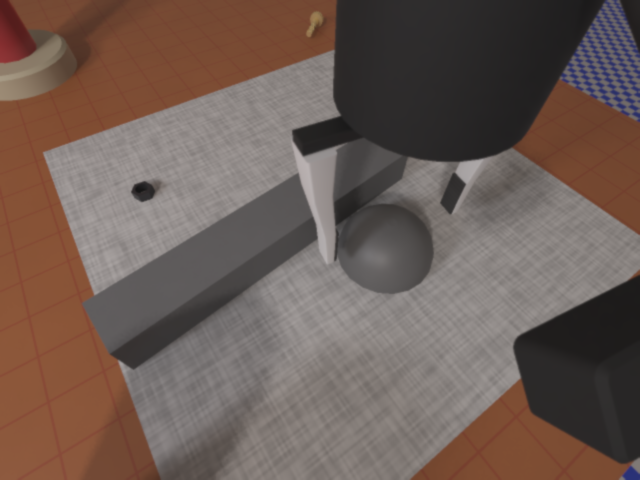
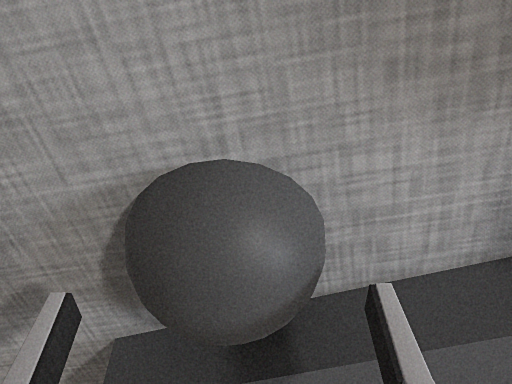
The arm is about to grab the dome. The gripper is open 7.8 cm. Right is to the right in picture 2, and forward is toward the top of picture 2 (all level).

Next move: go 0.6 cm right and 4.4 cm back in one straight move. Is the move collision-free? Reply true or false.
false
